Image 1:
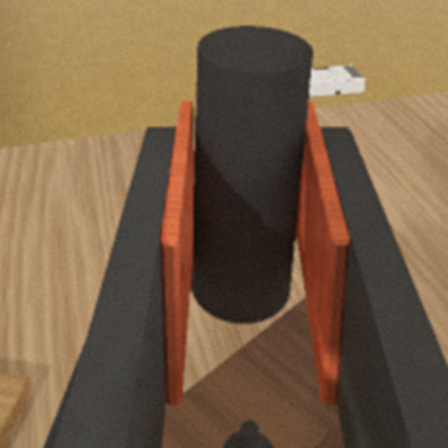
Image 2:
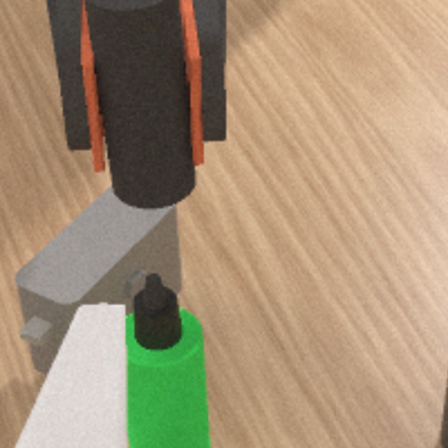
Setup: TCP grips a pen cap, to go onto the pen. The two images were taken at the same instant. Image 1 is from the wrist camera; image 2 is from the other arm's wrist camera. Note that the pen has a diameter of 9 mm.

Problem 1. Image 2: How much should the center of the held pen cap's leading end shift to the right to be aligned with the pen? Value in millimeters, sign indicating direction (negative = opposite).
-2
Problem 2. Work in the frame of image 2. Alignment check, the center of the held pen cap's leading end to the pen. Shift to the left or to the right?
left
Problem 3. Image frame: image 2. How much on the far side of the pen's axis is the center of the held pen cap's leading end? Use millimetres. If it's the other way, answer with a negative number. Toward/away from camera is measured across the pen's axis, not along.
-3
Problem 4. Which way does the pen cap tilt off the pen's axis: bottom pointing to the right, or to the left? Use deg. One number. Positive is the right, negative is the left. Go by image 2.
1
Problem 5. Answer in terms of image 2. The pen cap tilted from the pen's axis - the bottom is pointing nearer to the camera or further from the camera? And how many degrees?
1° nearer
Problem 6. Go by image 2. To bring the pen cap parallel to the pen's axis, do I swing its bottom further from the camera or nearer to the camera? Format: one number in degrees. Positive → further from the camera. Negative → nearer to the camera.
1
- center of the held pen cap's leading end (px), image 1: (240, 285)
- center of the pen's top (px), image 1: (249, 428)
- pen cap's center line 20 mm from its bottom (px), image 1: (248, 160)
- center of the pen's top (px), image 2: (153, 278)
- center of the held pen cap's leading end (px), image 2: (154, 184)
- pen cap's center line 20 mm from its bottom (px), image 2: (141, 79)
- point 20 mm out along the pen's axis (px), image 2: (144, 190)
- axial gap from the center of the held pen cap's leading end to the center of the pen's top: 23 mm
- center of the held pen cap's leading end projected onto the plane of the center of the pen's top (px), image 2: (164, 288)
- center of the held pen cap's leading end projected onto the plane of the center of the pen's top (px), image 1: (236, 410)
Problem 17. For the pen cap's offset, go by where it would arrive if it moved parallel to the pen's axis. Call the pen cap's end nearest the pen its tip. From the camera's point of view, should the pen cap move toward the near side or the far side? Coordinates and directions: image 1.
Toward the near side.
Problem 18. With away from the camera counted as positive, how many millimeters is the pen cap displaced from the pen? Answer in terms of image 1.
3 mm
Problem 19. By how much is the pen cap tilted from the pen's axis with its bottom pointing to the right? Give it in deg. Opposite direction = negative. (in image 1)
-1
